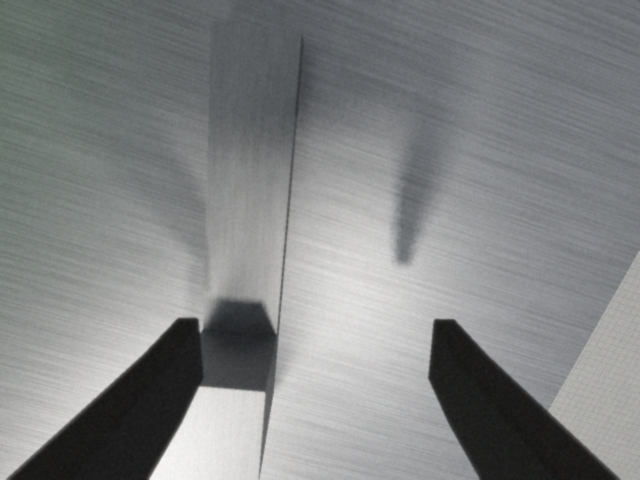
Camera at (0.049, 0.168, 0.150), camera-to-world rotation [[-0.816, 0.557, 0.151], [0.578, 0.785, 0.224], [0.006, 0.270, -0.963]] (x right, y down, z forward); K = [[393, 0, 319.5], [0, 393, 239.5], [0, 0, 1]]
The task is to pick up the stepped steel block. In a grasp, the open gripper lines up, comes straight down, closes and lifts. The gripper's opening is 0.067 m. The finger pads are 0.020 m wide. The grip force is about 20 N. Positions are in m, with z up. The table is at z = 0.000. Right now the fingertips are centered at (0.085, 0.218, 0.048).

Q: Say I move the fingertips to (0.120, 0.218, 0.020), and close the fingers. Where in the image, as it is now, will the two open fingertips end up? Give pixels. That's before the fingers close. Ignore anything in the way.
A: (150, 355) and (329, 356)

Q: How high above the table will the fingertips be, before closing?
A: 0.020 m

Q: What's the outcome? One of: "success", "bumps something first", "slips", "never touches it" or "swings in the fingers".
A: success

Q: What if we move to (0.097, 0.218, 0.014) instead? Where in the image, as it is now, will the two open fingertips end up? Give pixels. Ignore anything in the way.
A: (201, 316) and (378, 317)

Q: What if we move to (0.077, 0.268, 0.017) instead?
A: (322, 386) and (491, 386)
